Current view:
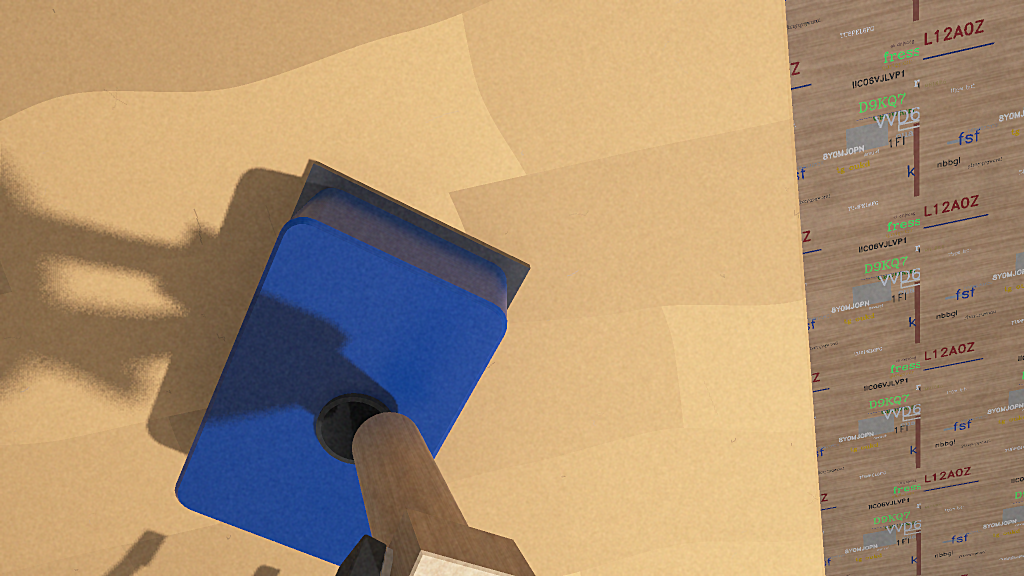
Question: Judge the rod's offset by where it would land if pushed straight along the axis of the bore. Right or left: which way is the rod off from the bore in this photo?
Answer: It's off to the right.
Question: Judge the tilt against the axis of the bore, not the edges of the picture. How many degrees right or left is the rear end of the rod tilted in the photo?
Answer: 12° right.
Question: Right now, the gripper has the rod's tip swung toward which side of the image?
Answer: Left
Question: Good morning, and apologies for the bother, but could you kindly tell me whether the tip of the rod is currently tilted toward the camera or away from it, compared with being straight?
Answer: Away
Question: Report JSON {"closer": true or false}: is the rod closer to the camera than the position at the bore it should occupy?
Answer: {"closer": true}
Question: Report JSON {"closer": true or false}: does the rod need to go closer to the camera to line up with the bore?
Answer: {"closer": false}
